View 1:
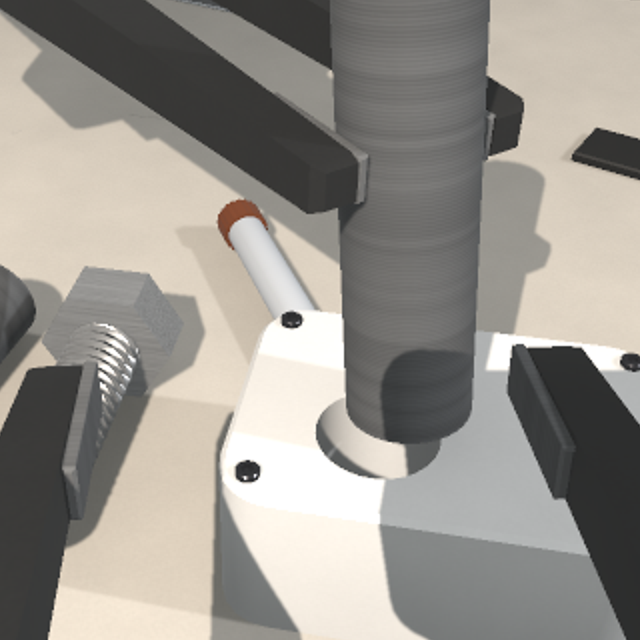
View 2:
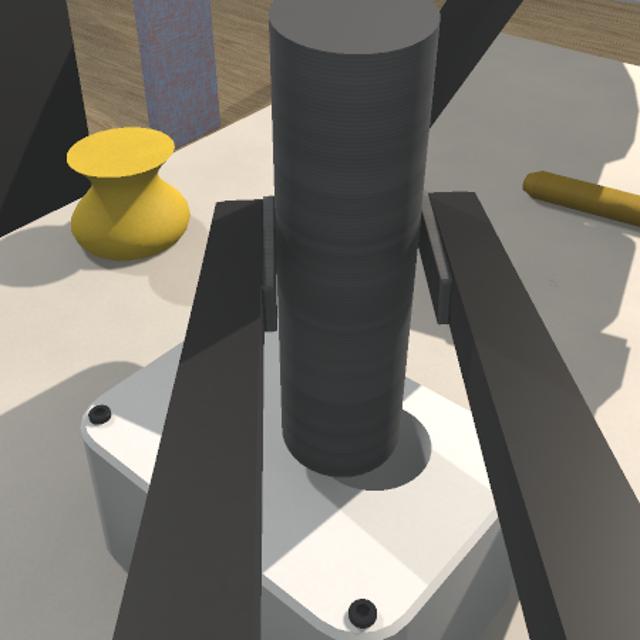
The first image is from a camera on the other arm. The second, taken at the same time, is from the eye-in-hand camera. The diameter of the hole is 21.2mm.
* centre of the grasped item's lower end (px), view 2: (340, 426)
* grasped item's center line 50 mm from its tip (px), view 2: (347, 206)
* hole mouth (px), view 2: (372, 444)
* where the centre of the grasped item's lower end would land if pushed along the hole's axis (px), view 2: (340, 443)
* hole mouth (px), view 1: (378, 433)
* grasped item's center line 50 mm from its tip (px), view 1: (409, 120)
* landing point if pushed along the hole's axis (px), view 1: (406, 423)
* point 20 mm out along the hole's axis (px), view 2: (373, 359)
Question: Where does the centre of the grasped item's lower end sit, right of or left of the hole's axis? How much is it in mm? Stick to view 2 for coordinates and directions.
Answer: left, 5.7 mm
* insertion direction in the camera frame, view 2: [0.02, 0.86, 0.51]
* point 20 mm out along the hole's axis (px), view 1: (387, 340)
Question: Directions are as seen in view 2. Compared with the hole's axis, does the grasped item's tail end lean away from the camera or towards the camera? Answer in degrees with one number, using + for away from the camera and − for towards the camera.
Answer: -7
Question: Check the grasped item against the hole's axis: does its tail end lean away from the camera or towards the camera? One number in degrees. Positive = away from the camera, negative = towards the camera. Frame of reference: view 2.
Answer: -7
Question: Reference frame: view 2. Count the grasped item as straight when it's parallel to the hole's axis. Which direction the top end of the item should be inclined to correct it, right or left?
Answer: It should be inclined to the left.
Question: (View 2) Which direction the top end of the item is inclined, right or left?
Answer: It is inclined to the right.
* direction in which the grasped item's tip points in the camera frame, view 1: [0.07, 0.82, 0.56]
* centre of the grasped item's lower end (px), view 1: (408, 404)
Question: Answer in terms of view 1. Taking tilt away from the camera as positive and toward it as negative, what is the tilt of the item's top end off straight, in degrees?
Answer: +4°
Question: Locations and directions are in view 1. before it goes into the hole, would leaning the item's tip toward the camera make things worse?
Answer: yes
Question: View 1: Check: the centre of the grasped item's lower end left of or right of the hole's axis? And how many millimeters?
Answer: right, 4.5 mm
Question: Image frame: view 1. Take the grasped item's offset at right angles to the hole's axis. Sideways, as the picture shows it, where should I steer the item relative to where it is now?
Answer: Further left
